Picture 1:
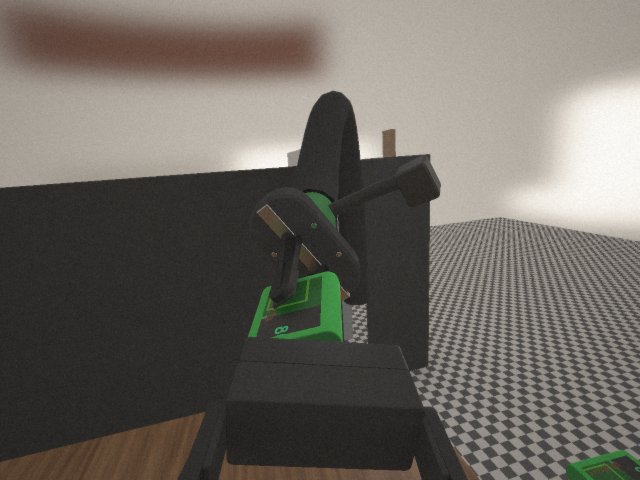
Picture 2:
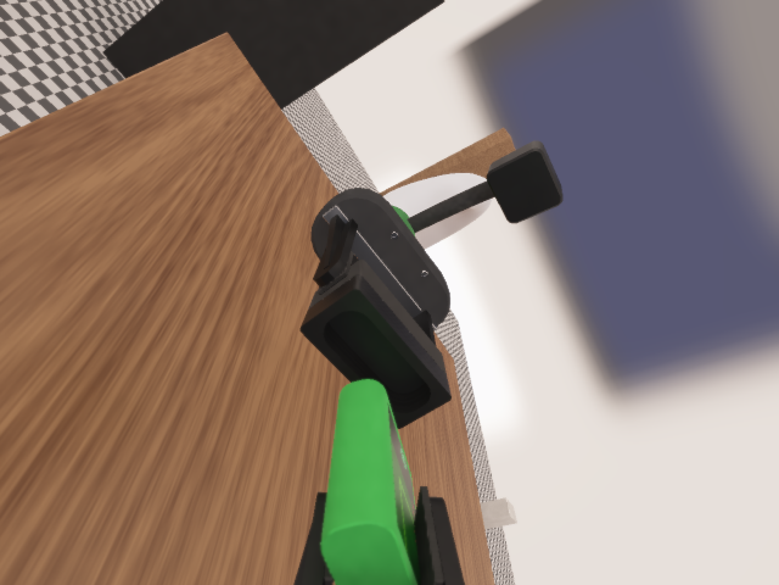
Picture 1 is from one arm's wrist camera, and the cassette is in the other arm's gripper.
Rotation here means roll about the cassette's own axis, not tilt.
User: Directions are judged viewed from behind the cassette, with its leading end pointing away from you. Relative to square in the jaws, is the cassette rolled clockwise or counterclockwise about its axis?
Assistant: Counterclockwise

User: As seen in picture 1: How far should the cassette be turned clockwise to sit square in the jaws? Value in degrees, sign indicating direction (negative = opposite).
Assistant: -20.6

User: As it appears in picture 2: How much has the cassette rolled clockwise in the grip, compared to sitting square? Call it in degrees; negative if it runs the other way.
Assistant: -20.6
